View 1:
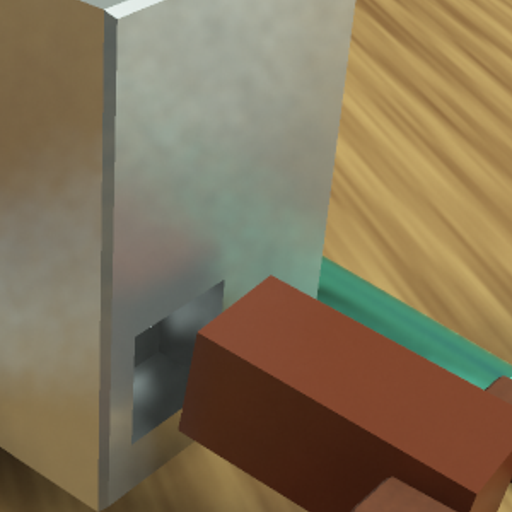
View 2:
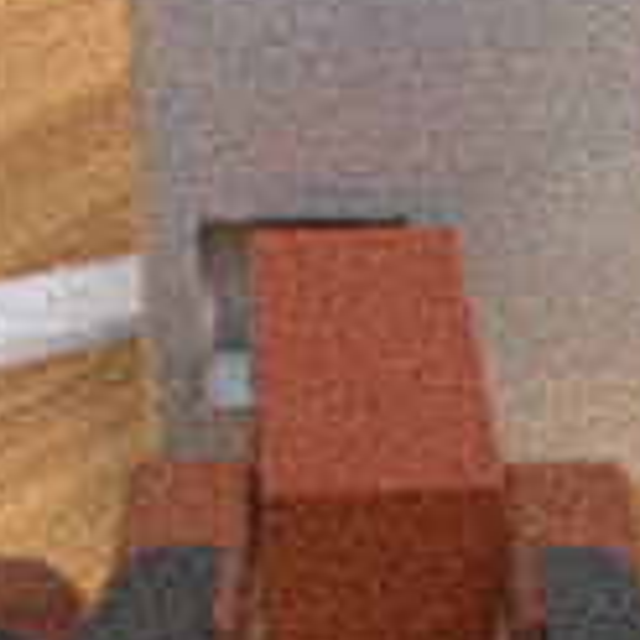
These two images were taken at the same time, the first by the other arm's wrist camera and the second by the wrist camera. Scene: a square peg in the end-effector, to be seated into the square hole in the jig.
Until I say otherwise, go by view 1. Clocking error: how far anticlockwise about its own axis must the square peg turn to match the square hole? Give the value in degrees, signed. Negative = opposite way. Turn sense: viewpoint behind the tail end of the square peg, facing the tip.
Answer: +1
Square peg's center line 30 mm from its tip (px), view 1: (423,468)
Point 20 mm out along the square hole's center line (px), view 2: (294,414)

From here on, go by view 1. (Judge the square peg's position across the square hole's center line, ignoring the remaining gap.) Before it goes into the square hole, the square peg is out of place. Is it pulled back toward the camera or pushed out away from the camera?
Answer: Pushed out

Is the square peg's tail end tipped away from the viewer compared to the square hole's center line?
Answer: Yes
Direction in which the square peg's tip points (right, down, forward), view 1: [-0.79, -0.45, 0.41]
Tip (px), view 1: (224,352)
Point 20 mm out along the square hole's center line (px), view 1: (300,430)
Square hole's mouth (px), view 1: (178,361)
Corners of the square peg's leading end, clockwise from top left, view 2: (248,230), (451,225), (446,397), (251,402)
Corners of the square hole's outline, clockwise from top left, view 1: (135,337), (224,279), (216,383), (131,445)
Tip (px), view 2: (349,315)
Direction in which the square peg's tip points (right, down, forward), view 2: [-0.04, -0.35, 0.94]
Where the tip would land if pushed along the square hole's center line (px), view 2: (350,295)

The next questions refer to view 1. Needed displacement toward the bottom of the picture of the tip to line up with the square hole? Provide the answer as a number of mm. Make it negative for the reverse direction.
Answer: +4.0
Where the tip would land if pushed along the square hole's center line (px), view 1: (198,338)
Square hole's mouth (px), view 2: (303,313)

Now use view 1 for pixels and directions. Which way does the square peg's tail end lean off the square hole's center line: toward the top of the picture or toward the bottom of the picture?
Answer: Down
